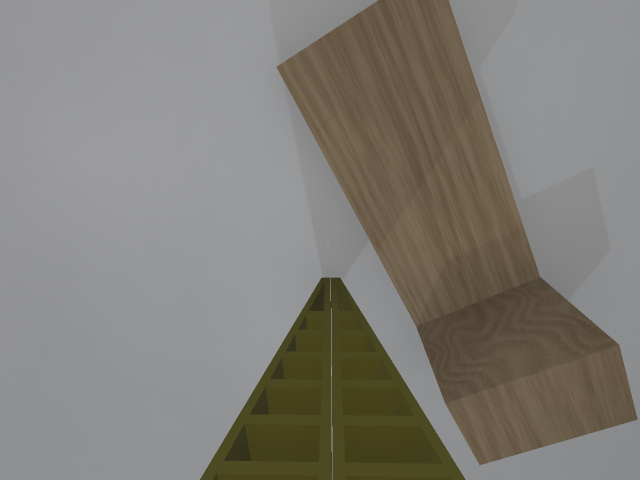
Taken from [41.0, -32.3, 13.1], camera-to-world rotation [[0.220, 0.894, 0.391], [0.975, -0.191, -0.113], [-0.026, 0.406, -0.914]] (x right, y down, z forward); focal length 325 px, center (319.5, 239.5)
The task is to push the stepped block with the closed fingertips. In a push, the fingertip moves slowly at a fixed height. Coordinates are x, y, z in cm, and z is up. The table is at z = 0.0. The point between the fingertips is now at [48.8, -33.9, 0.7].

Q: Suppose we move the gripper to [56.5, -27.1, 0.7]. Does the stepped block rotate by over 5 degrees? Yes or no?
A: Yes
